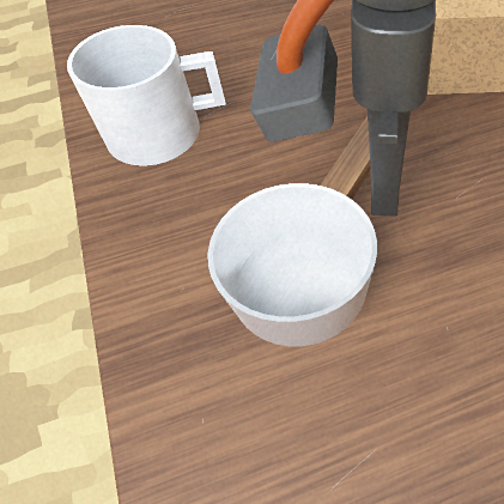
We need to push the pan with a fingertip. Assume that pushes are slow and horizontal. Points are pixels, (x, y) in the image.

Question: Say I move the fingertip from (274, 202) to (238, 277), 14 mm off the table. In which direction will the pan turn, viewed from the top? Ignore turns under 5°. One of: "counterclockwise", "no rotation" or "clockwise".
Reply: counterclockwise
